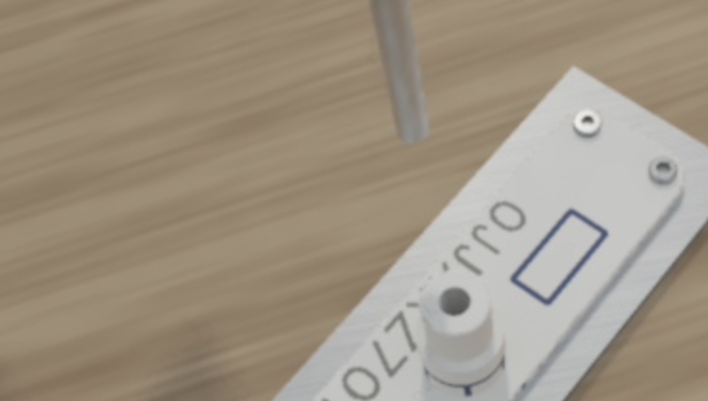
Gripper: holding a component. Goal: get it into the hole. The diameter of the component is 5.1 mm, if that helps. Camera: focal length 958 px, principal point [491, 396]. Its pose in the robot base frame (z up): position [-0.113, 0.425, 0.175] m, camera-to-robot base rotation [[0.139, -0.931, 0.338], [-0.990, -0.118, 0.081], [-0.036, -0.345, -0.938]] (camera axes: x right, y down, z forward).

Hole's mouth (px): [454, 301]
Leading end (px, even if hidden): [412, 131]
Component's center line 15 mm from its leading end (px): [400, 66]
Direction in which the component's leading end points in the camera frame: [0.04, 0.35, 0.94]
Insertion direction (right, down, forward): [0.04, 0.35, 0.94]
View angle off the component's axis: 36.2°
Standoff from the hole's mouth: 22.9 mm
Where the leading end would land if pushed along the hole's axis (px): [427, 209]
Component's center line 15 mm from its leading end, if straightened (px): [400, 66]
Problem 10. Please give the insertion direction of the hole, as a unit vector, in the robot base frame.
[0.00, 0.00, -1.00]
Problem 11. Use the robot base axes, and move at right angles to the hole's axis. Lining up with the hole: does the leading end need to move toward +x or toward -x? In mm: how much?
17.3 mm -x
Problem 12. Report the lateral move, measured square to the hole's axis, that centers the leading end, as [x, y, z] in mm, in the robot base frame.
[-17.3, -7.6, 0.0]
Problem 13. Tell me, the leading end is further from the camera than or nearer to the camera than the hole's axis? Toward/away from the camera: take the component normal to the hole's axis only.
Further
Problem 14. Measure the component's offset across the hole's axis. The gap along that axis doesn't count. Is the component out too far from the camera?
Yes
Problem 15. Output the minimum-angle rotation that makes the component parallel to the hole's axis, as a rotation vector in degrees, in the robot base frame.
[0, 0, 0]
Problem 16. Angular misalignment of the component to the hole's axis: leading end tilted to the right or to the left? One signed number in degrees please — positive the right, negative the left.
0.0
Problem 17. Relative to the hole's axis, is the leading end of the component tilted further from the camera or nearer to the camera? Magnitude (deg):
0.0°
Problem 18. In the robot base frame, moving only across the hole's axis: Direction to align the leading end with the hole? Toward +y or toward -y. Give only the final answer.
-y
